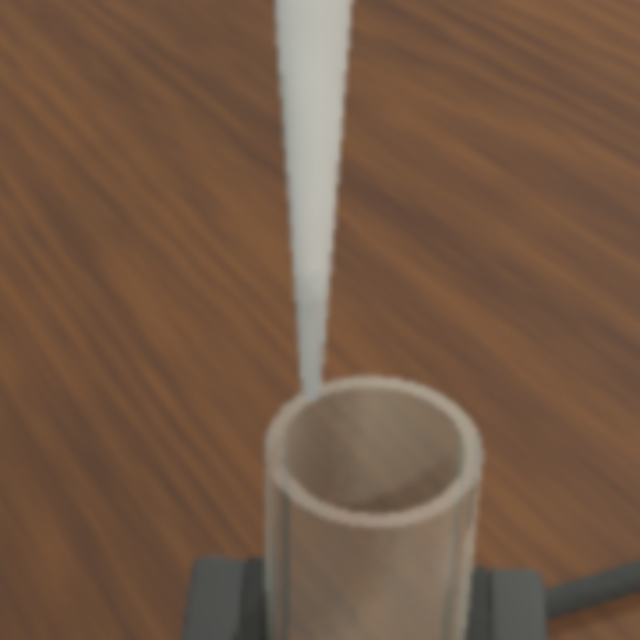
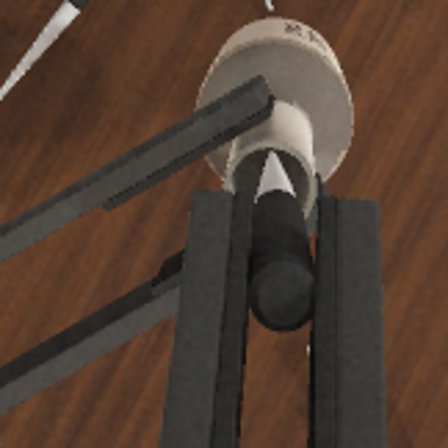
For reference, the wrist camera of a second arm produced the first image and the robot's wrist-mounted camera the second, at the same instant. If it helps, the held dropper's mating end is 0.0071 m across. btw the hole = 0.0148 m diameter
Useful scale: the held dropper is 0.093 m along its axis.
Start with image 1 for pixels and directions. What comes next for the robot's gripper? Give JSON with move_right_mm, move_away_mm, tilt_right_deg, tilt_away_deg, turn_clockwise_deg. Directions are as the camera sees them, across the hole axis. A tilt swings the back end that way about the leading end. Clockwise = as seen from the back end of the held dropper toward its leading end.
{"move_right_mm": 5.1, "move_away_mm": -3.7, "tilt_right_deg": 1, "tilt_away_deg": -2, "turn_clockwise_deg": 0}
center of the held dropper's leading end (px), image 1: [311, 395]
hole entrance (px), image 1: [373, 447]
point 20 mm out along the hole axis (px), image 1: [382, 242]
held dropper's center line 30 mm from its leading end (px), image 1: [312, 64]
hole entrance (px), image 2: [269, 188]
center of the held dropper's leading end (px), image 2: [272, 155]
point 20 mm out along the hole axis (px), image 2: [268, 213]
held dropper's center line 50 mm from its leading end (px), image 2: [276, 213]
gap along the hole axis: 2 mm
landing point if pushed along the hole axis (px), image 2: [272, 153]
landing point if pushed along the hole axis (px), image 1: [311, 413]
